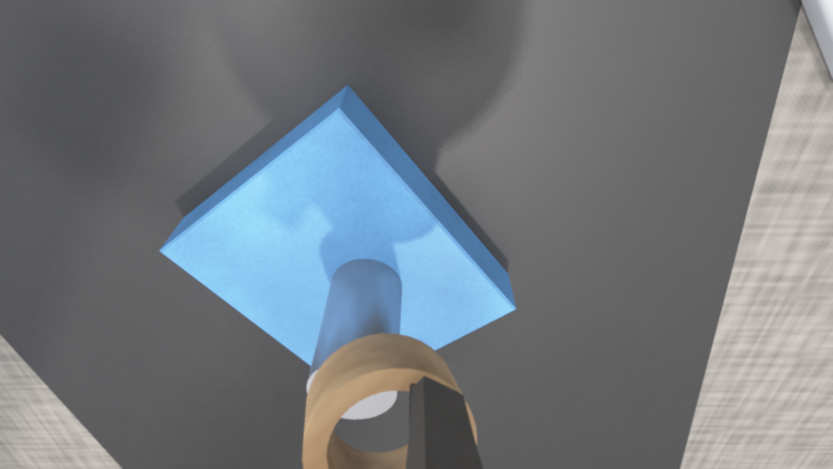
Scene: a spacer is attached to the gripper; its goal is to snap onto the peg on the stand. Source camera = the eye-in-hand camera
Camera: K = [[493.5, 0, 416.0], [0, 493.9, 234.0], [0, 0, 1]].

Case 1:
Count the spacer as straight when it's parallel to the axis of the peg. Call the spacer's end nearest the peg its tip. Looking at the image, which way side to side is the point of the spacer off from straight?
Left
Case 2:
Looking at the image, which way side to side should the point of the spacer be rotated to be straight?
Right
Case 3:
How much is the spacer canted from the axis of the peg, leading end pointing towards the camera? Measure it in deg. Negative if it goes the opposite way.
-25
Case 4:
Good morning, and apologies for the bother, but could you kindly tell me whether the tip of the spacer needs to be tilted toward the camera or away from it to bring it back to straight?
Toward
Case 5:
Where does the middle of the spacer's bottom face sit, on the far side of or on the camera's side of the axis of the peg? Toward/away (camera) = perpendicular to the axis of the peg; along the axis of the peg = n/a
camera's side
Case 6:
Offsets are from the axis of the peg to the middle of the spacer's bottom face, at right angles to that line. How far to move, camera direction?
13.5 mm away from the camera.
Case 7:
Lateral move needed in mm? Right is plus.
-7.1 mm
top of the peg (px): (351, 391)
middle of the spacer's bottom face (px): (382, 403)
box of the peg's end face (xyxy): [307, 361, 396, 419]
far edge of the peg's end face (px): (349, 419)
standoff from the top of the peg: 12.3 mm
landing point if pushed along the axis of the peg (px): (386, 357)
